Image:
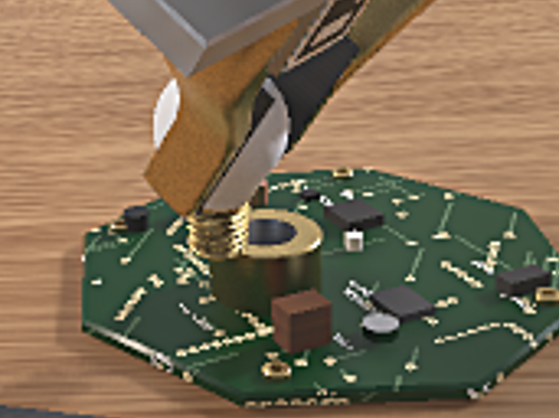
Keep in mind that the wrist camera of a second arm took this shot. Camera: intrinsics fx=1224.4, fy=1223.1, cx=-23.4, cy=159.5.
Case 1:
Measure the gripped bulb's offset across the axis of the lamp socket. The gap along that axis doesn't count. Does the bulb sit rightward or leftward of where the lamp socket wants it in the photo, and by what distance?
Leftward, 9.4 mm
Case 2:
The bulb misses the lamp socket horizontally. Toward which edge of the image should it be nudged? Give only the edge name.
right
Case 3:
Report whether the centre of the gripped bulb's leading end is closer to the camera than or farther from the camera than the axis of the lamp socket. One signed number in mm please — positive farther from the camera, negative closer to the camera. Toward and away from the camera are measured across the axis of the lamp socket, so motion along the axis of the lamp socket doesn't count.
-9.9
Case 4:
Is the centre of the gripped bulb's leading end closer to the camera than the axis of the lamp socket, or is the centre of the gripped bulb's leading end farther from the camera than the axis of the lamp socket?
closer
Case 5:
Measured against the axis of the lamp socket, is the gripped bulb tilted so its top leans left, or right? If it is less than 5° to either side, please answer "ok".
ok
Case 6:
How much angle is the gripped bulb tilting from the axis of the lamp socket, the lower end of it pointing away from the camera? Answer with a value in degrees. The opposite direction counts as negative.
+7
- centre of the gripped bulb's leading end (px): (218, 245)
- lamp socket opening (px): (264, 232)
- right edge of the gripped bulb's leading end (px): (247, 246)
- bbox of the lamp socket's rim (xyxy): [232, 218, 297, 246]
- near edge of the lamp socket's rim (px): (265, 246)
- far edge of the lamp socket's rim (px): (263, 218)
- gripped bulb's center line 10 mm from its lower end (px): (218, 202)
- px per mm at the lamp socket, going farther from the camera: 2.1
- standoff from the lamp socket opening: 2.0 mm
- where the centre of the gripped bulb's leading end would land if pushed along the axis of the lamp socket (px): (218, 254)
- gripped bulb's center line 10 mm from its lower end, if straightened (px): (216, 199)
